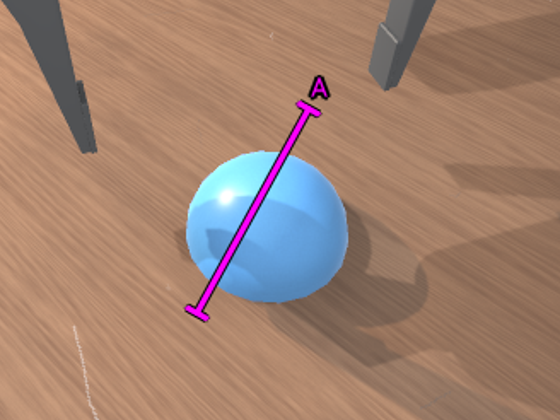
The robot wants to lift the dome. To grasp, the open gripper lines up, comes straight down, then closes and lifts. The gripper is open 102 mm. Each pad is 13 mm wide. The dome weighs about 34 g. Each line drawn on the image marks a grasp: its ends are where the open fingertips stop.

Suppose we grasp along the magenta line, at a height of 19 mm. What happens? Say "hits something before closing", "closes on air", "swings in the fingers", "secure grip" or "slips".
slips
